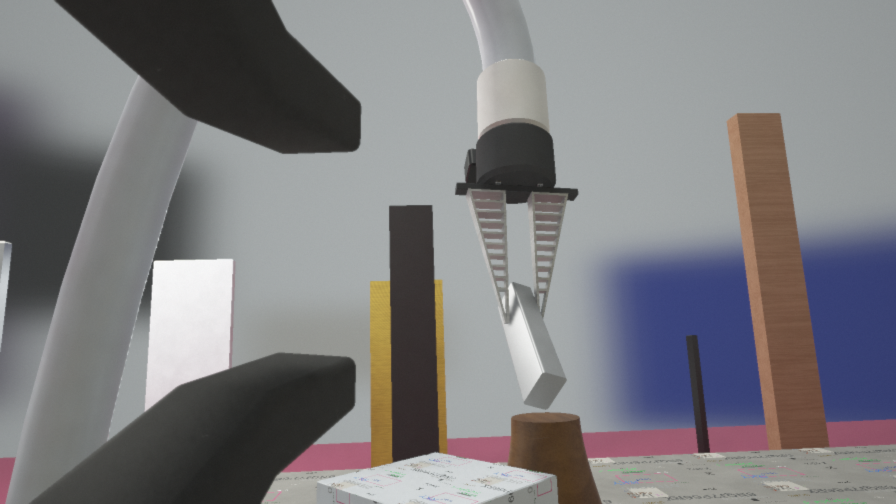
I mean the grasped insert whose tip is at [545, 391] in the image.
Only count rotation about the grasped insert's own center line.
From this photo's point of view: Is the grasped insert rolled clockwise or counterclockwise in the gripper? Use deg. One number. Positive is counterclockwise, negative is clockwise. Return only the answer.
-18
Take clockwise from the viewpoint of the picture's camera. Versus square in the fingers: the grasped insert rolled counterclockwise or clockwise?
clockwise
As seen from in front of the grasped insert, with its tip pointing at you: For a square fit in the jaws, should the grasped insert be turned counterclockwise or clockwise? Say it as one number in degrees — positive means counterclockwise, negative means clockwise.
18
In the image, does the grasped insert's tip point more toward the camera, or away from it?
toward
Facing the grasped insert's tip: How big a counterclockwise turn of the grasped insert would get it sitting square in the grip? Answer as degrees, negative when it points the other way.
18
